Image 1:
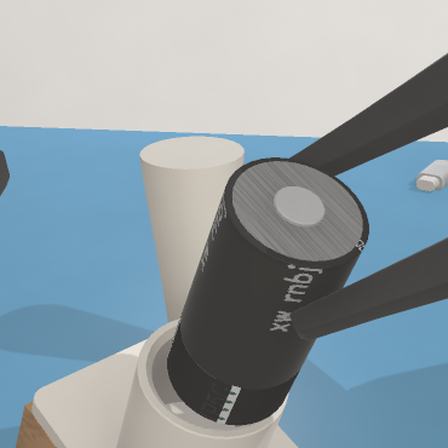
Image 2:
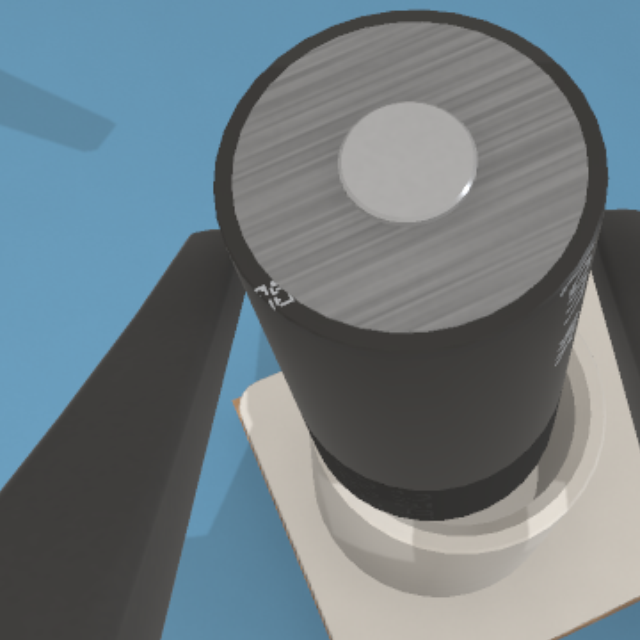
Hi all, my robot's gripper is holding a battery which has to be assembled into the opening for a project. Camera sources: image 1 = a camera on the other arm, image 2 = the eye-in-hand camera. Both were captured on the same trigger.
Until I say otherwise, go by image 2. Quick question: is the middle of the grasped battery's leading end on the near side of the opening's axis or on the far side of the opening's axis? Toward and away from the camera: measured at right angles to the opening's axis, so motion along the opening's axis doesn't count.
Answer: Near side
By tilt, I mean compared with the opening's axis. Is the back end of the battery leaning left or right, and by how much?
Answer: Left, 6°
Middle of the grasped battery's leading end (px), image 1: (229, 369)
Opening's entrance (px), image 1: (215, 372)
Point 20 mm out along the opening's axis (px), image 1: (231, 320)
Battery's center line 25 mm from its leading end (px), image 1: (254, 310)
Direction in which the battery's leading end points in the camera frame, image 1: [-0.29, 0.73, 0.62]
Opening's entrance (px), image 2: (457, 400)
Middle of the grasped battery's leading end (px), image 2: (430, 396)
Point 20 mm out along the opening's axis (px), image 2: (473, 350)
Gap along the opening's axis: 6.0 mm
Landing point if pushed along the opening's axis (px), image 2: (427, 410)
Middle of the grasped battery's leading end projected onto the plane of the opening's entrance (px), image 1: (224, 384)
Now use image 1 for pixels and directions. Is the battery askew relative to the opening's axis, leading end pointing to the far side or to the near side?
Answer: Far side
